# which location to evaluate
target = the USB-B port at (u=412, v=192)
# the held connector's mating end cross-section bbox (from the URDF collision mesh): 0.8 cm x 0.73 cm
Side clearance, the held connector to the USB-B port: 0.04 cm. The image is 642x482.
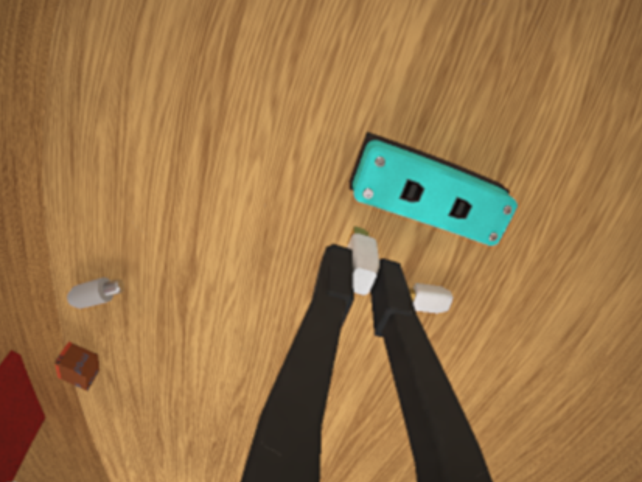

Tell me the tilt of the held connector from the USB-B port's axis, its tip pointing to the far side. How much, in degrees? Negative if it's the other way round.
-2
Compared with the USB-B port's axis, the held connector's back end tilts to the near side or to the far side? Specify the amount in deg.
Far side, 2 deg
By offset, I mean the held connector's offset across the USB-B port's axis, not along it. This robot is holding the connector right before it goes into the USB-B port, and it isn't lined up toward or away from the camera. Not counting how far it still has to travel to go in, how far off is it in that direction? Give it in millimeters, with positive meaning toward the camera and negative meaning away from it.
-11 mm
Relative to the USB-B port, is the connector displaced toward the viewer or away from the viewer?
Away from the viewer
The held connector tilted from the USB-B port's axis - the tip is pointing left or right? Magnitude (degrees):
Right, 1 deg
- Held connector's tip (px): [358, 235]
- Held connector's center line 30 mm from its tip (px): [361, 275]
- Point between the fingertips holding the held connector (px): [361, 266]
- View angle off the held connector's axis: 28 deg
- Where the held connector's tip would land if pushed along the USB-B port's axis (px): [358, 230]
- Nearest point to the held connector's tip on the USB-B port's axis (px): [414, 195]
